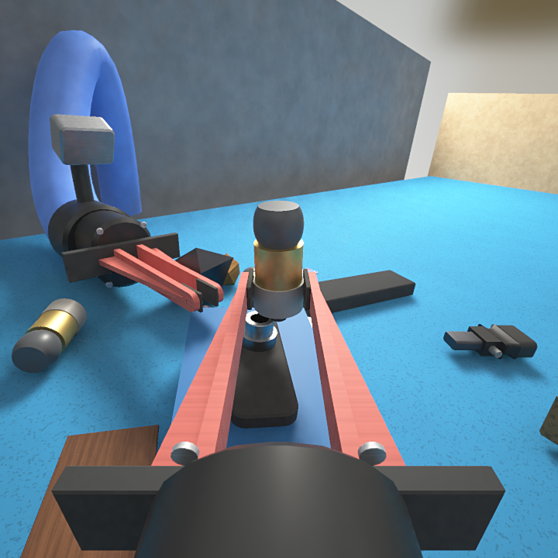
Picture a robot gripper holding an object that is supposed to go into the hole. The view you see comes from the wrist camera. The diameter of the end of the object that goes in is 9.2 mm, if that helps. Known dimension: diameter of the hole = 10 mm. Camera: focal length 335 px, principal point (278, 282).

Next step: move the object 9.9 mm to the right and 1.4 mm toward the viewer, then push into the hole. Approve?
Not yet. That move goes the wrong way. Tilt the object's tail end 5° to the right and 3° away from the viewer, pivoting on its tip. Shift the object 9.9 mm to the left and 1.4 mm toward the viewer. Then slide it straight in.
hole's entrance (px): (259, 318)
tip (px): (278, 317)
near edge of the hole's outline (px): (258, 323)
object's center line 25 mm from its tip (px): (278, 274)
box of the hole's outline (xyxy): [250, 313, 269, 323]
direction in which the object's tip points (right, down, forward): [0.00, 0.89, 0.46]
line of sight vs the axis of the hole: 59°
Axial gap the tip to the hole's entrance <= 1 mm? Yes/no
yes
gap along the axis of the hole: 0.5 mm
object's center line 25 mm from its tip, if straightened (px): (282, 273)
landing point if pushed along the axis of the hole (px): (278, 318)
